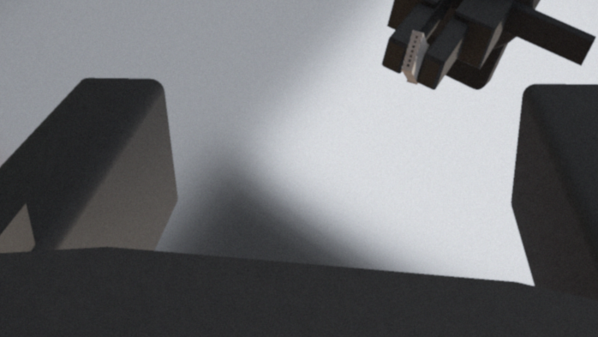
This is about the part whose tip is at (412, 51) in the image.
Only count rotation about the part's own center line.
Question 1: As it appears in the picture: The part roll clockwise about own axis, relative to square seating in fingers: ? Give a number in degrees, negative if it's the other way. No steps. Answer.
-10
